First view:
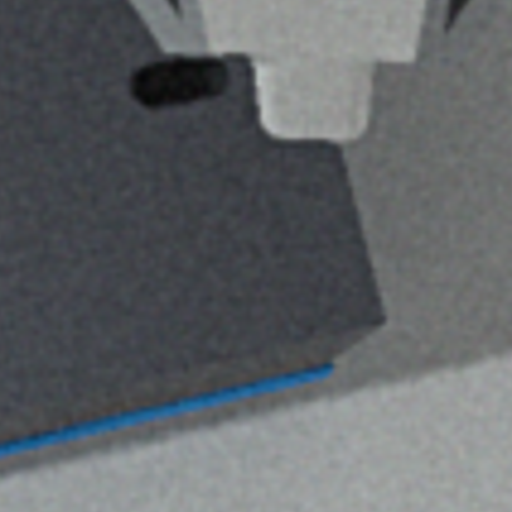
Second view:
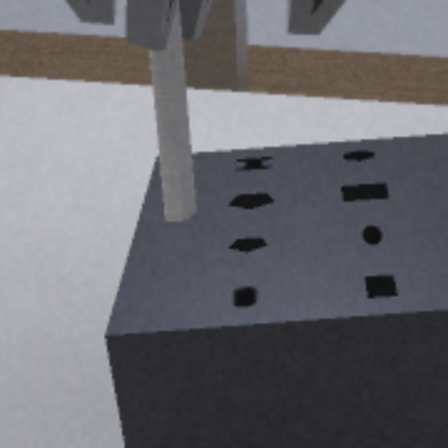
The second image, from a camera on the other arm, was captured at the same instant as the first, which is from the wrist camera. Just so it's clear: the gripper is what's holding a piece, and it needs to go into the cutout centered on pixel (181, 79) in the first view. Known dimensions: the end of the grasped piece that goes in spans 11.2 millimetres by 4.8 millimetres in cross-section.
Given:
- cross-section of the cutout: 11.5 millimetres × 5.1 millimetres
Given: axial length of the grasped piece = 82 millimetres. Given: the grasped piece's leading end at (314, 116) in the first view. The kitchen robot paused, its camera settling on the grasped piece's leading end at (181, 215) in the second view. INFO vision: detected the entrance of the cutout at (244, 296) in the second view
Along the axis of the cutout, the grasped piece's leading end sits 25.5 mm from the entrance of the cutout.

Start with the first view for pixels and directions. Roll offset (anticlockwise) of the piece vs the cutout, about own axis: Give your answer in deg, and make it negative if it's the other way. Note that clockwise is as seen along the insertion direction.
-16

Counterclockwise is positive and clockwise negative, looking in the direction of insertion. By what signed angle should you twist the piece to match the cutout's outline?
+16°

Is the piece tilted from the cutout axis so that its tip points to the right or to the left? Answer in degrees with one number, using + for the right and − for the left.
+7

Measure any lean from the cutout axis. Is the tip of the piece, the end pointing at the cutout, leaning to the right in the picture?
Yes

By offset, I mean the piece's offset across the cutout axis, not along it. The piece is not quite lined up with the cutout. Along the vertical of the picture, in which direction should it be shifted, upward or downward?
Upward

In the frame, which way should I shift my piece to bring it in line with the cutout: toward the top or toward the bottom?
top
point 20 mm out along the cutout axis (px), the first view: (193, 36)
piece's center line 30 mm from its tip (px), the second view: (169, 80)
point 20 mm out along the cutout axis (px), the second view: (236, 219)
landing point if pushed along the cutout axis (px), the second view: (195, 316)
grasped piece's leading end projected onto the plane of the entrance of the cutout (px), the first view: (286, 161)

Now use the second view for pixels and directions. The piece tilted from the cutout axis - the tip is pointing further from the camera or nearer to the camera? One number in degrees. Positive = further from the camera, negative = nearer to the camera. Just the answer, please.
-7

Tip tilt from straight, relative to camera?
7° toward the camera.
